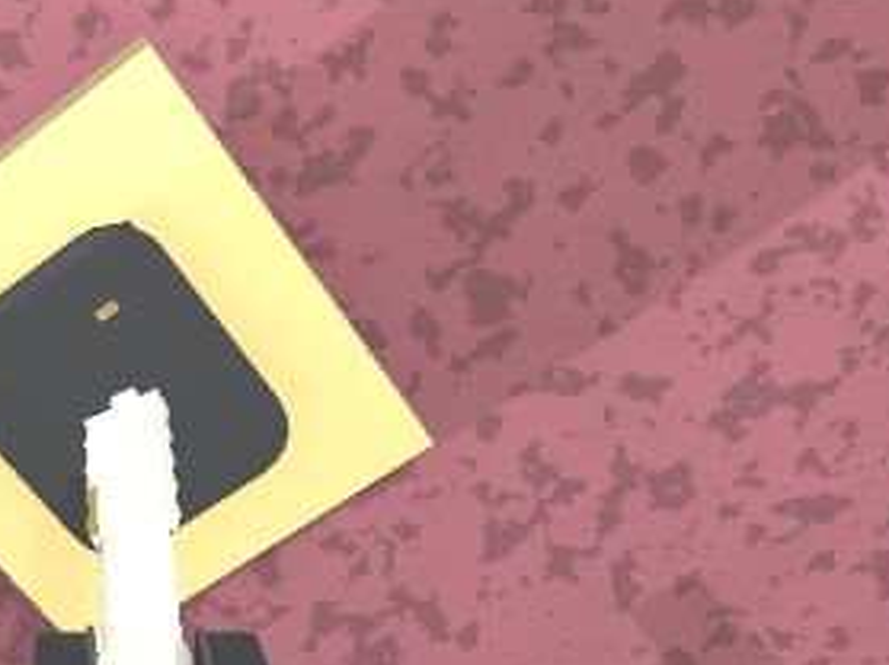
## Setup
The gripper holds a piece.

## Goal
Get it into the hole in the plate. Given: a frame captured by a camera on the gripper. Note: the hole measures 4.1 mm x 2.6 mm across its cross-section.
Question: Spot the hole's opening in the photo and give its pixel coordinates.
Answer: [107, 313]

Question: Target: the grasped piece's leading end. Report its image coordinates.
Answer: [125, 398]

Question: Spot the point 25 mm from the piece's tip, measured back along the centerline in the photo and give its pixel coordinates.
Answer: [132, 502]

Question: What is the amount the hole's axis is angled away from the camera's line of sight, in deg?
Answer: 22

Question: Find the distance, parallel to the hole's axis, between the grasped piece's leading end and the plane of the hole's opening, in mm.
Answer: 30 mm

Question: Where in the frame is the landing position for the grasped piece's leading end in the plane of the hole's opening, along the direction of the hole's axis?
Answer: [112, 317]

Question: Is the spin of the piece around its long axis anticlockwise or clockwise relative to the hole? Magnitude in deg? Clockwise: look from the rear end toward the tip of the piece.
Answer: Can't tell exactly from this view: probably between 15° clockwise and 19° anticlockwise. I'd look again from closer, or from another side.

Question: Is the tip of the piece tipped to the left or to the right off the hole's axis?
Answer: Right

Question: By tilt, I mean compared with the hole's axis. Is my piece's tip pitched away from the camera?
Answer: No.

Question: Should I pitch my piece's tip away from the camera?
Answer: Yes.

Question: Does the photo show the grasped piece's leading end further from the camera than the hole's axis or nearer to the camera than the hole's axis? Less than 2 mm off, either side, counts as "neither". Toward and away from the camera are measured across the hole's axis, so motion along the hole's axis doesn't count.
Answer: neither

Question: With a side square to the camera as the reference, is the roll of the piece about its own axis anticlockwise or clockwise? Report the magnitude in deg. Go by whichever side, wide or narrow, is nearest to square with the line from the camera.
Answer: Can't tell exactly from this view: somewhere between 1° anticlockwise and 35° anticlockwise. A closer look or another angle would help.
